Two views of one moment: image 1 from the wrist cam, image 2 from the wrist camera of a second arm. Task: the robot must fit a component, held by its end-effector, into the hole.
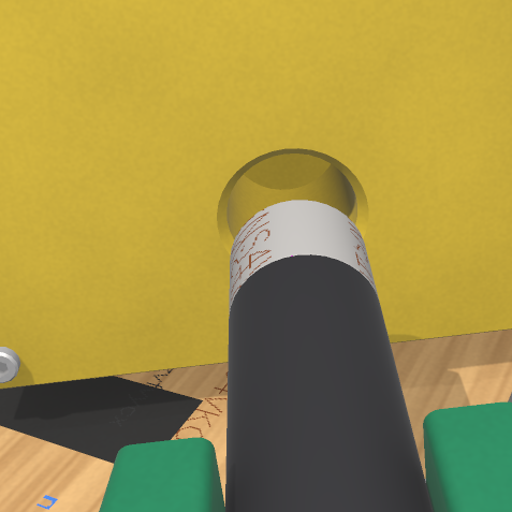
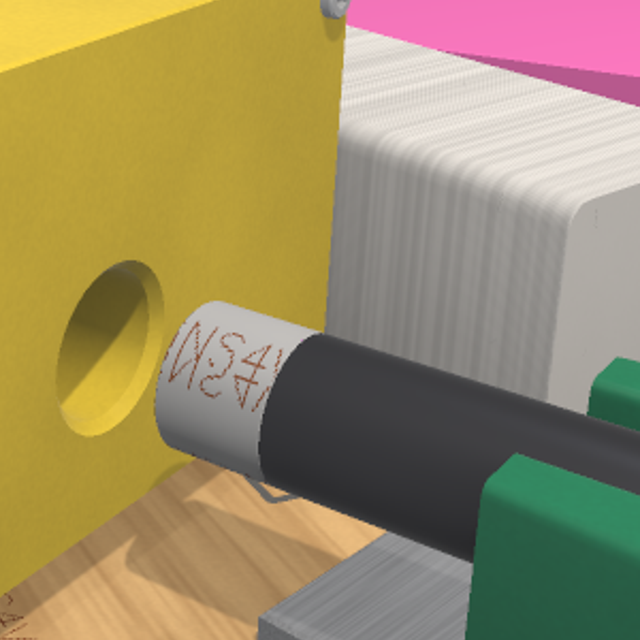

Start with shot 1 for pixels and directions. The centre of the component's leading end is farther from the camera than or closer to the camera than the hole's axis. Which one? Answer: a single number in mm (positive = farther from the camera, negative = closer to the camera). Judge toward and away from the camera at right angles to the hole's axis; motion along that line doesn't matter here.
-0.4
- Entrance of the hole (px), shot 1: (293, 217)
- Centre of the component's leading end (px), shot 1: (298, 259)
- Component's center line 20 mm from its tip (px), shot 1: (308, 350)
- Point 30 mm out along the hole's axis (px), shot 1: (307, 340)
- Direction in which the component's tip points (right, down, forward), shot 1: [-0.04, -0.41, 0.91]
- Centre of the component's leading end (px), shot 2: (197, 374)
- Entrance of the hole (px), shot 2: (112, 348)
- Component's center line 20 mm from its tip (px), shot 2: (347, 427)
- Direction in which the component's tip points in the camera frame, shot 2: [-0.78, -0.22, 0.59]
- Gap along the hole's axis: 12.4 mm
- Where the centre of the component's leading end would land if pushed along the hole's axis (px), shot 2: (112, 345)
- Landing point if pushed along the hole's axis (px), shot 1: (292, 215)
